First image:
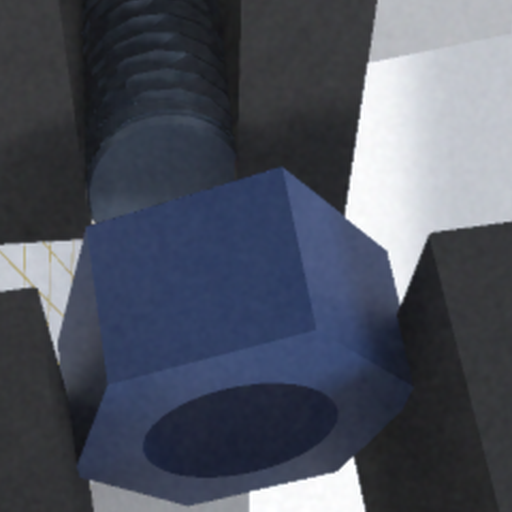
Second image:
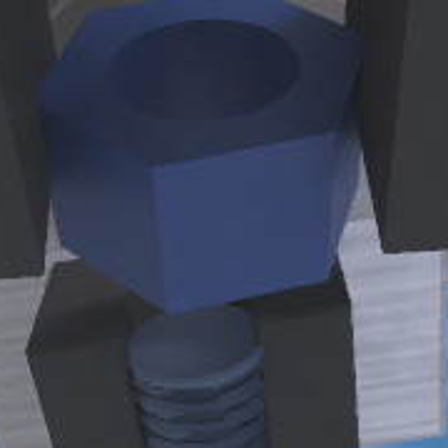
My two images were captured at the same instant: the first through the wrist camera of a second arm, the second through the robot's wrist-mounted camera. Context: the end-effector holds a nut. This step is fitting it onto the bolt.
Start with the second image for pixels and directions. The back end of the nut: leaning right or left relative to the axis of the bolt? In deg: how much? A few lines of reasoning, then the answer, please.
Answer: Leading end at (211, 218)
10 mm back along its center line: (203, 71)
If it were straight, that would be at (193, 61)
The difference has a component of 8.5 px right
At about 15.7 px/mm, that's 8.5 / 15.7 = 0.5 mm
Its back end leans asin(0.5 / 10) = 3° that way, so its leading end points left
So: Right, 3°
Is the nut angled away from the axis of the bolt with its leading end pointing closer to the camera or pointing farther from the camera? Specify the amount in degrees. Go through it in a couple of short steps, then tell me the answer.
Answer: If it were straight, the nut would be seen about 66° from end-on
It's seen about 57° from end-on
Its back end leans 66 - 57 = 9° closer to the camera, so its leading end points farther from the camera
So: Farther, 9°
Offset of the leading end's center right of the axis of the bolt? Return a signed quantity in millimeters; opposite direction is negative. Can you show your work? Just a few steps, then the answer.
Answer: Leading end at (211, 218), bolt at (195, 339)
Gap along the axis ≈ 9.2 mm
Pushed straight on, it lands at (225, 335)
Its miss has a component of 30.5 px right
Scale that way ≈ 12.61 px/mm
Offset = 30.5 / 12.61 = 2.4 mm
So: 2.4
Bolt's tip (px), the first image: (167, 195)
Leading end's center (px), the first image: (214, 294)
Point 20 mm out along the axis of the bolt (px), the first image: (191, 435)
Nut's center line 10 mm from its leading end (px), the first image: (239, 432)
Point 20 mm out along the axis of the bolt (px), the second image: (153, 53)
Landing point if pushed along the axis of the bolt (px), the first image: (202, 192)
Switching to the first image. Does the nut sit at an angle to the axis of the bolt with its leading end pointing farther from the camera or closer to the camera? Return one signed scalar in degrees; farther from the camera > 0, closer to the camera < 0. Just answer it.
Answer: -9
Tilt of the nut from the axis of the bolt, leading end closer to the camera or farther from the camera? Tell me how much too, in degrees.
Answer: Closer, 9°
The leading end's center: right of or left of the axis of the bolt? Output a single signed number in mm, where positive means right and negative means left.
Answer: 2.4
